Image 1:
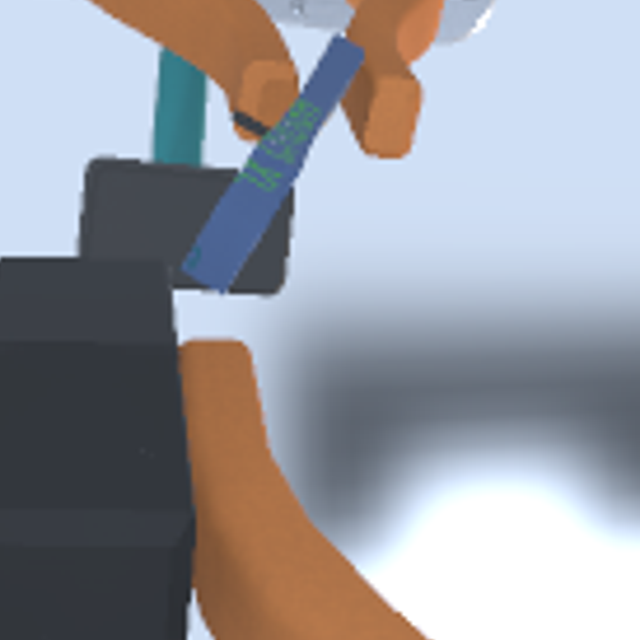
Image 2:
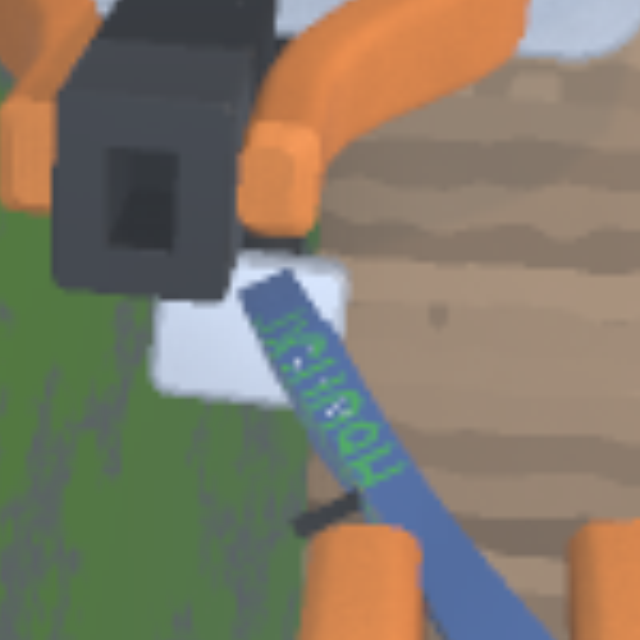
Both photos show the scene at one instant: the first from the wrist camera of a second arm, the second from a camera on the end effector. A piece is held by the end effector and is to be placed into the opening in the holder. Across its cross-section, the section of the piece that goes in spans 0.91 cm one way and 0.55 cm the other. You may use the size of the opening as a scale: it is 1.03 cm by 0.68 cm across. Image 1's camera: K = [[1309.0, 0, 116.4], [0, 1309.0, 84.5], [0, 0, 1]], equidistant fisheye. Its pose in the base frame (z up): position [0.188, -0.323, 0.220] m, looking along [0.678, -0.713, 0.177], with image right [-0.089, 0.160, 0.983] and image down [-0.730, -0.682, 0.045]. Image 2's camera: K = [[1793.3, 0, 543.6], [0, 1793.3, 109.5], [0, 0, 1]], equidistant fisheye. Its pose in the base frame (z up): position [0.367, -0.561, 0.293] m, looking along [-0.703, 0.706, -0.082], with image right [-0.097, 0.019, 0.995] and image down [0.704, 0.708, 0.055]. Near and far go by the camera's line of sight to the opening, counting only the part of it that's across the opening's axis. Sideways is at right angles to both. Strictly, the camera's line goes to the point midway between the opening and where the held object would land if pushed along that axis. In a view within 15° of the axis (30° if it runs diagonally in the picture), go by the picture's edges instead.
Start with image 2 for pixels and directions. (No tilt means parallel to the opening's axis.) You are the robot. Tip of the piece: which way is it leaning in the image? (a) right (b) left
b
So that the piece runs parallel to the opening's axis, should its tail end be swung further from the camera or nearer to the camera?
Further
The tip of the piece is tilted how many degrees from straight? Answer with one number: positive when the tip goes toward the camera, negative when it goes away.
-8°
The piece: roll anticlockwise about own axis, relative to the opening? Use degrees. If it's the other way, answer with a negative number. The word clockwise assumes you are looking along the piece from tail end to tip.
24
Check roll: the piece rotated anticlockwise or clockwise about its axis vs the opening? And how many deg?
Anticlockwise, 24 degrees
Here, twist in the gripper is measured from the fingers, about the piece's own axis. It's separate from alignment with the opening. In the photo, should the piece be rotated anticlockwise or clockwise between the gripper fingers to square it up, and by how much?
It should be rotated 18° clockwise between the fingers.
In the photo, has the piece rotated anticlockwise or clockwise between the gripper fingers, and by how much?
It has rotated 18° anticlockwise between the fingers.
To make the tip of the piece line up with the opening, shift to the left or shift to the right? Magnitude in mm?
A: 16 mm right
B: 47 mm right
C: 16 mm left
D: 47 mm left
C
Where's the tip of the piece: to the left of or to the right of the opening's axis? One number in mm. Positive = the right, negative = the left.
16
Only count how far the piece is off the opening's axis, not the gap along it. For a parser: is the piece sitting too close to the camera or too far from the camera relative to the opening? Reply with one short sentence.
It is too far from the camera.
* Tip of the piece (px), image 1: (219, 251)
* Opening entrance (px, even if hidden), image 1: (80, 345)
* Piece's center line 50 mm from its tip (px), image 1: (314, 104)
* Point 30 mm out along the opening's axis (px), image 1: (82, 213)
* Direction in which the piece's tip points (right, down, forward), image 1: [-0.33, 0.29, -0.90]
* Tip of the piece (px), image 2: (278, 316)
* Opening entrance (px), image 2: (140, 200)
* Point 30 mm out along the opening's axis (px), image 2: (78, 346)
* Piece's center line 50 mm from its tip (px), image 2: (462, 602)
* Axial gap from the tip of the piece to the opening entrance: 5 mm
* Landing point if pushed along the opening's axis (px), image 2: (283, 292)
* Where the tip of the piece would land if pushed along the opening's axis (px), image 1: (224, 277)
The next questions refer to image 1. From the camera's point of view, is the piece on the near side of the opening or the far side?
The near side.
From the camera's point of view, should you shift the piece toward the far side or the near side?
The far side
